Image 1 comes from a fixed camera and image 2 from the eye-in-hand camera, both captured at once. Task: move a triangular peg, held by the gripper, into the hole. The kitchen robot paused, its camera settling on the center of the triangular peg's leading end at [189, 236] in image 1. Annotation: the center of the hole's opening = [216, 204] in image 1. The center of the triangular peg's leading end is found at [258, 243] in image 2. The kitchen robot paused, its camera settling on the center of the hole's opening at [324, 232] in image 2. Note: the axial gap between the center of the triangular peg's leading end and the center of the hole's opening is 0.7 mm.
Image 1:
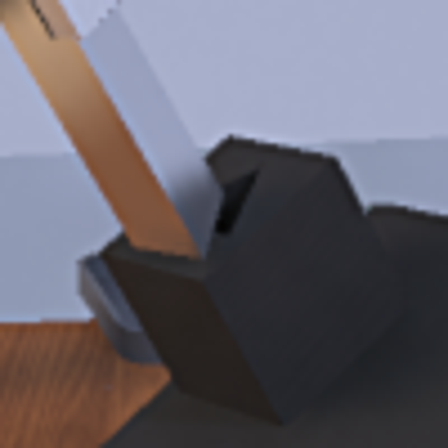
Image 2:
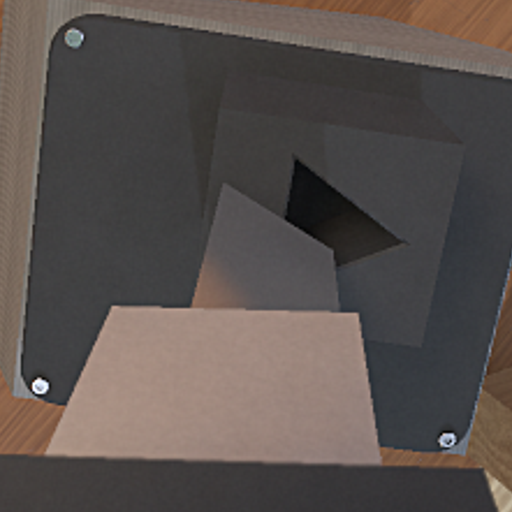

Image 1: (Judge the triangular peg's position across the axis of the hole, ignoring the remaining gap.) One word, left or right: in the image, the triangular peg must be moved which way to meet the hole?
right
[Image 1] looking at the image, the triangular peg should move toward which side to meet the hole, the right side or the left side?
the right side
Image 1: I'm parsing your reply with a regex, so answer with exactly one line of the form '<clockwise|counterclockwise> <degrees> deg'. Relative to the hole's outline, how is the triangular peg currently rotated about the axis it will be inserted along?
counterclockwise 6 deg
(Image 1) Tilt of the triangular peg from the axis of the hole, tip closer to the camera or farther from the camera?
Farther
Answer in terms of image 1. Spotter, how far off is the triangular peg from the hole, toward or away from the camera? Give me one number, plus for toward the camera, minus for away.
+8.3 mm
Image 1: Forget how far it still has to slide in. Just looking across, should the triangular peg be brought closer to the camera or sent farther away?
farther away
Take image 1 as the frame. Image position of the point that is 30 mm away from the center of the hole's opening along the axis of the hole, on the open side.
[156, 97]
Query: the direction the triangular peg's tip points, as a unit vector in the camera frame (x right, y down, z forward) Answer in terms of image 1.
[0.44, 0.76, 0.47]
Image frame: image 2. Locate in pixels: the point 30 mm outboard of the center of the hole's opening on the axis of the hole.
[339, 302]
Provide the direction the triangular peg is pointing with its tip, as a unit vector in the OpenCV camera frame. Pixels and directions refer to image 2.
[0.02, -0.29, 0.96]
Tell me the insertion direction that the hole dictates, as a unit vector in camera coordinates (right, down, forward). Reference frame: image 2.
[-0.02, -0.26, 0.97]
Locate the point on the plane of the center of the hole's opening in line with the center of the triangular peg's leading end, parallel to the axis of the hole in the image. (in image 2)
[258, 242]
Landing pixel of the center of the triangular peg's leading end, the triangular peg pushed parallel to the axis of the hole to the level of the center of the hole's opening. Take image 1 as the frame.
[190, 239]
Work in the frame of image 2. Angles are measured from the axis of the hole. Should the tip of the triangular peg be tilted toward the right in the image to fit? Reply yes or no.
no
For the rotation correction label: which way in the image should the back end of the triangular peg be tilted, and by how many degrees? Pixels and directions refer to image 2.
Right, 2°
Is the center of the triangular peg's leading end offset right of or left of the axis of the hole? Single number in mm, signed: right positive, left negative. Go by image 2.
-11.9
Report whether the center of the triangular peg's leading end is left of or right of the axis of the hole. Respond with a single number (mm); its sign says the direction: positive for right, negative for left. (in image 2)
-11.9
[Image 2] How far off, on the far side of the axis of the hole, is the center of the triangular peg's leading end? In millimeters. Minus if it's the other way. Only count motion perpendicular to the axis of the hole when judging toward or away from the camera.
0.6
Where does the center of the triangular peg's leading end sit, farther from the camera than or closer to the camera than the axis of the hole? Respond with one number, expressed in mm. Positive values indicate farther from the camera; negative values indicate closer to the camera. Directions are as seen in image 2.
0.6
